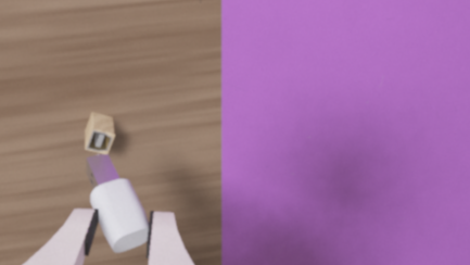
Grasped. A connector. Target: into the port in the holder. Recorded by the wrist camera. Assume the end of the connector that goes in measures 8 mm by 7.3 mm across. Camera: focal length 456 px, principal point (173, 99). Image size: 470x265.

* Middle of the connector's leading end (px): (96, 162)
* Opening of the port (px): (99, 141)
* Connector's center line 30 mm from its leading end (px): (132, 239)
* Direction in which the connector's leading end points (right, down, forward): [-0.44, -0.66, 0.61]
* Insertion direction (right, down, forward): [-0.16, -0.47, 0.87]
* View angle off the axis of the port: 33°
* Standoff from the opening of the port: 45.6 mm
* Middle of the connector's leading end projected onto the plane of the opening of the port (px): (94, 97)

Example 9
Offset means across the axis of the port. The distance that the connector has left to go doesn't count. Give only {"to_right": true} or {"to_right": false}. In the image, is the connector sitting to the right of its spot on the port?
{"to_right": false}

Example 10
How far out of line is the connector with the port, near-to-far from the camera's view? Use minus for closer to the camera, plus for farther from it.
-21.9 mm

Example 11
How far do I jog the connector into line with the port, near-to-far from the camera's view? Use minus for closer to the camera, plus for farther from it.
+21.9 mm

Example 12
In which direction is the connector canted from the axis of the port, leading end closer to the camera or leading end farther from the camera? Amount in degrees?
Closer, 17°

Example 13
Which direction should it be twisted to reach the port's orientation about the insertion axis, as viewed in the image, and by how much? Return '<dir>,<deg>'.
clockwise,19

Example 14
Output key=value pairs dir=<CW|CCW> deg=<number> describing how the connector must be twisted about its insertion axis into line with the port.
dir=CW deg=19
